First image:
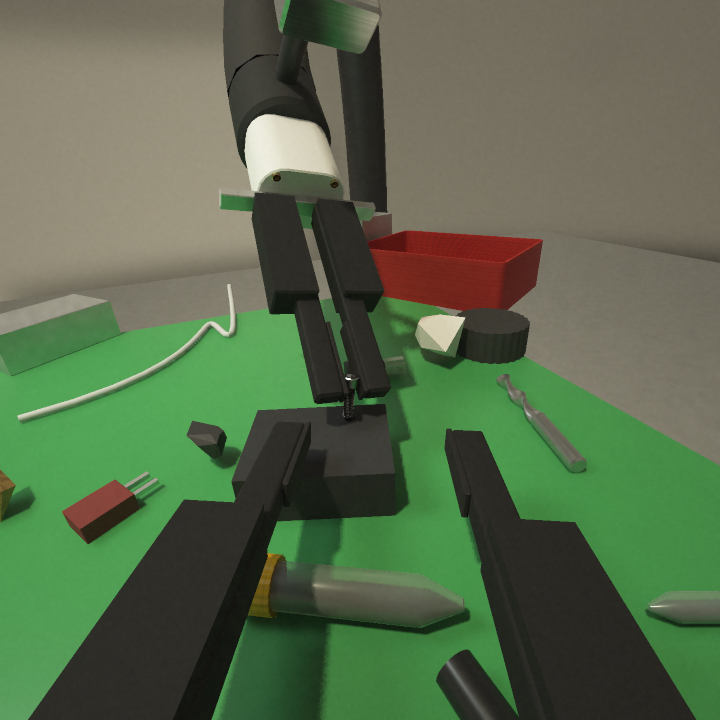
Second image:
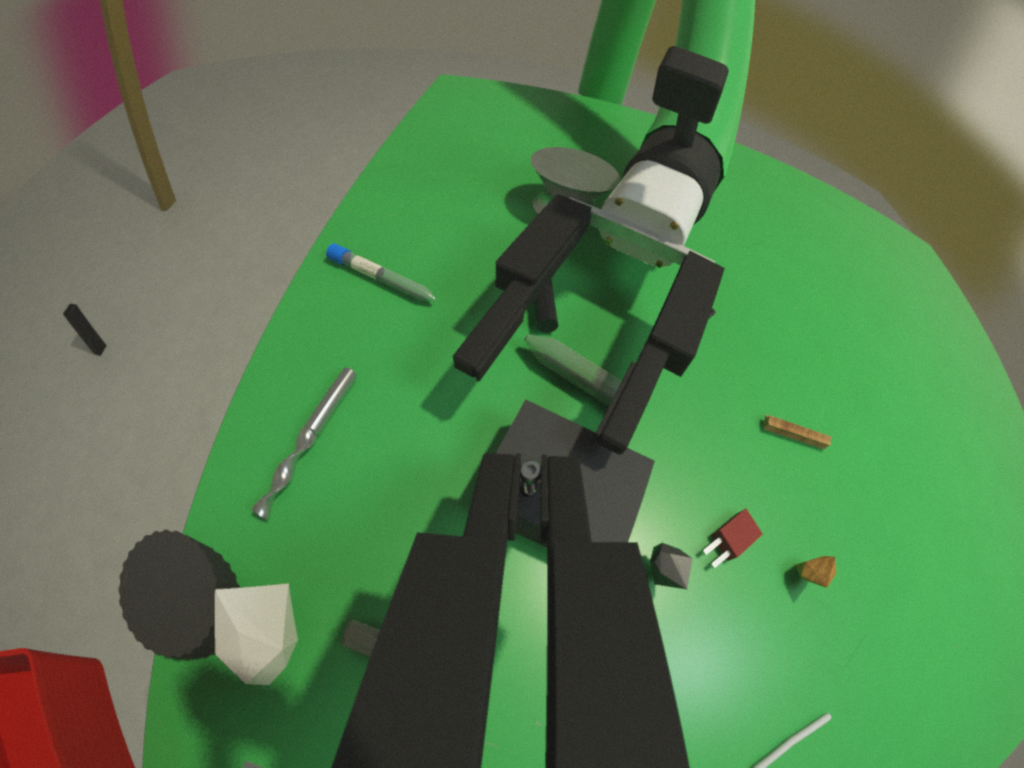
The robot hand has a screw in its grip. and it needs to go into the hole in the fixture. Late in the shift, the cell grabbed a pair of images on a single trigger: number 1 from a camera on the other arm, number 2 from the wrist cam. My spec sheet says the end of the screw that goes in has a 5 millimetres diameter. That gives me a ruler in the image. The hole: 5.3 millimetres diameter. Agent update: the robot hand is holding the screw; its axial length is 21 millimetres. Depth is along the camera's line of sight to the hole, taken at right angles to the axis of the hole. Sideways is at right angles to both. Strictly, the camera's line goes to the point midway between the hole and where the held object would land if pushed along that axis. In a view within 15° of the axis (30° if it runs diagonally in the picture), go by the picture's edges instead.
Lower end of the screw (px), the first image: [347, 415]
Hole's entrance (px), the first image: [349, 418]
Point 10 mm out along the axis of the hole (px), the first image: [348, 400]
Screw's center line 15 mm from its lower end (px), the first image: [350, 387]
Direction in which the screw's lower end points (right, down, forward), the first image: [-0.09, 0.92, 0.37]
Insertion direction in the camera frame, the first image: [0.05, 0.89, 0.45]
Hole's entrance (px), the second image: [526, 490]
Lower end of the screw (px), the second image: [529, 488]
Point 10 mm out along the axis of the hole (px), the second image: [530, 482]
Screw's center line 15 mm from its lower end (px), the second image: [530, 475]
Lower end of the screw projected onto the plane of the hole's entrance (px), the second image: [528, 490]
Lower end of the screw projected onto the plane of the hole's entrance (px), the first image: [347, 419]
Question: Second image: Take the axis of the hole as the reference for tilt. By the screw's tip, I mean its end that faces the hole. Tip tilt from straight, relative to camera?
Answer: 5° away from the camera.
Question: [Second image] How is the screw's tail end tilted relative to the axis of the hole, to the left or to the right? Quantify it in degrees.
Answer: 8° left
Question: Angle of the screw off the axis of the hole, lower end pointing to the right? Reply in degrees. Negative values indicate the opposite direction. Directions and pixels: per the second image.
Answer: +8
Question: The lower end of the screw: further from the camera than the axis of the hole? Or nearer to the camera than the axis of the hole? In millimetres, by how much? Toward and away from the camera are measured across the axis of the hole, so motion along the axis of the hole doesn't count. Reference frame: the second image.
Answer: 0.6 mm further
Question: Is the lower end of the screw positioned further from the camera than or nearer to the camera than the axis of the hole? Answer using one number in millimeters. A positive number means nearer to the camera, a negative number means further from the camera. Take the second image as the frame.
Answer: -0.6
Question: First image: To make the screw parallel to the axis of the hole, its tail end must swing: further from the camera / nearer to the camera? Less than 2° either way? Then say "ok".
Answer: Nearer
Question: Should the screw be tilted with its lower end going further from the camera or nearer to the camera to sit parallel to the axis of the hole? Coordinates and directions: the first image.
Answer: Further
